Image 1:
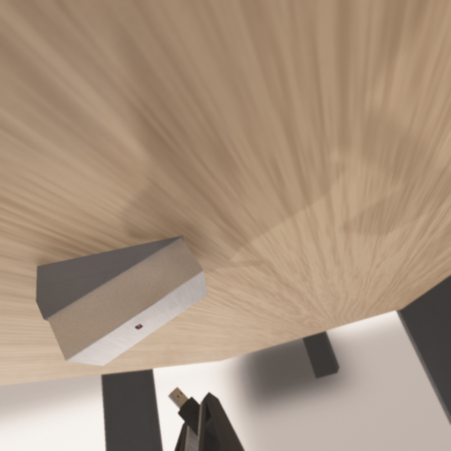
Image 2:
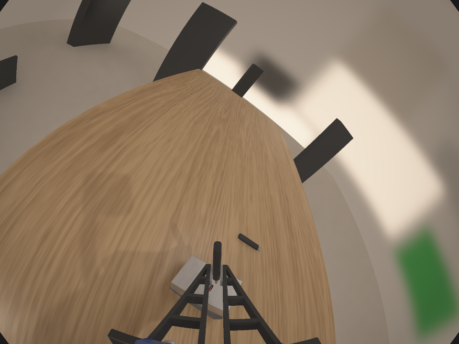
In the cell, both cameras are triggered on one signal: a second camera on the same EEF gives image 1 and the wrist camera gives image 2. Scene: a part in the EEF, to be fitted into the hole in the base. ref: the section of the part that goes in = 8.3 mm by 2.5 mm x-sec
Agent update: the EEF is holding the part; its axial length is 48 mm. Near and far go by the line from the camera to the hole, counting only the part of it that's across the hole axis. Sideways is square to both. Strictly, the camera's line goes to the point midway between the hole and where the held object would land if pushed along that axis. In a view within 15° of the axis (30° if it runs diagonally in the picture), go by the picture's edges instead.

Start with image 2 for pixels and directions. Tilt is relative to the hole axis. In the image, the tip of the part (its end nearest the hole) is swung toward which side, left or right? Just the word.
right

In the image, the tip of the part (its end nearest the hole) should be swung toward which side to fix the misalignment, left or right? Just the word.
left

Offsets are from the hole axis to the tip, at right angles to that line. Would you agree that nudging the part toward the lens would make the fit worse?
Yes

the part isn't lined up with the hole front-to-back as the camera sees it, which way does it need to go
back, away from the camera

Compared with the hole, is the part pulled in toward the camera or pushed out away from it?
Pulled in
